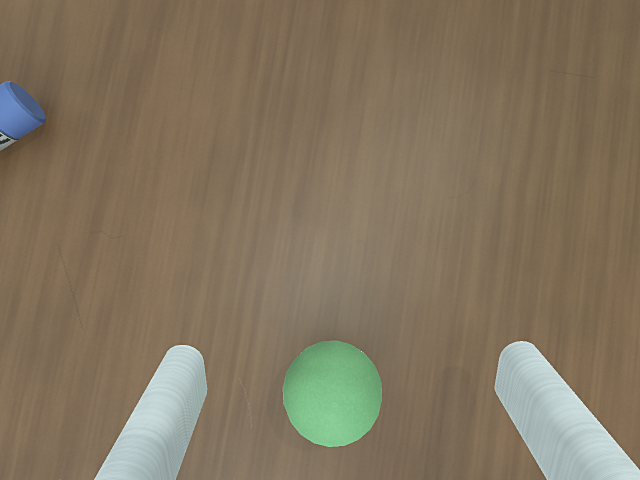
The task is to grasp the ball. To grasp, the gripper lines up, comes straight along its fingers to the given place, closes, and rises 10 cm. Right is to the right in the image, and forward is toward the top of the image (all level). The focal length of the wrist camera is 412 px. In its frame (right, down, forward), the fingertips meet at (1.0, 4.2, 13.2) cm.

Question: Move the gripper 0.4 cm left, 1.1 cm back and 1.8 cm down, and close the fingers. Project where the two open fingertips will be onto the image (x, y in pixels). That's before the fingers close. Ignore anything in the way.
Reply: (207, 392) and (463, 389)

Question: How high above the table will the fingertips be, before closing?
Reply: 1.3 cm

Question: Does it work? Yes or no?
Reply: Yes

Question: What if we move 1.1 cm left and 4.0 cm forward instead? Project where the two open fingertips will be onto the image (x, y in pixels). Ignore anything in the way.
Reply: (176, 248) and (459, 245)
